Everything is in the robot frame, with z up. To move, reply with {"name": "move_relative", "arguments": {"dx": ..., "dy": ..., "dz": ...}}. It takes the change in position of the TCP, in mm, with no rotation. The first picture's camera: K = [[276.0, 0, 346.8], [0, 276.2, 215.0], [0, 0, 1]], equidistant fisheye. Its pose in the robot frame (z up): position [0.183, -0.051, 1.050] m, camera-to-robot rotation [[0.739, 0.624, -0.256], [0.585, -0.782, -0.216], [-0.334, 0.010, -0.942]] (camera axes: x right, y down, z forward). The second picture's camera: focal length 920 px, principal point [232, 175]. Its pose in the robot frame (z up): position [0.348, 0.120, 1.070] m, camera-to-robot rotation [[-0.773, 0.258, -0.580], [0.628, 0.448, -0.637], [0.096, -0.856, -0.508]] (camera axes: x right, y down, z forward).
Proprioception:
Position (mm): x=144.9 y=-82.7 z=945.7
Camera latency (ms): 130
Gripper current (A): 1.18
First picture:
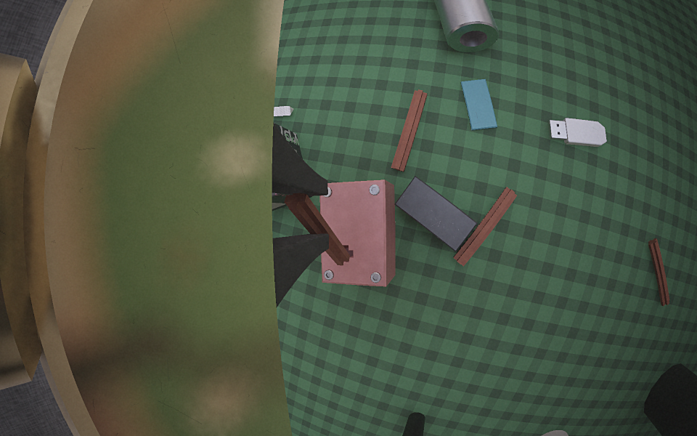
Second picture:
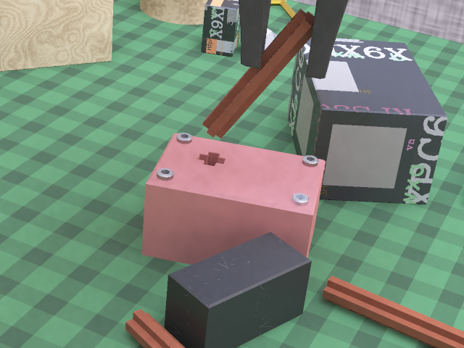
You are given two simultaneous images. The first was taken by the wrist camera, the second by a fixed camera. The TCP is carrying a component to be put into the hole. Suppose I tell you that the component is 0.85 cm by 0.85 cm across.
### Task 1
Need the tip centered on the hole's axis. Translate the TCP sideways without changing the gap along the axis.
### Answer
{"name": "move_relative", "arguments": {"dx": -2.5, "dy": -2.0, "dz": 0.0}}
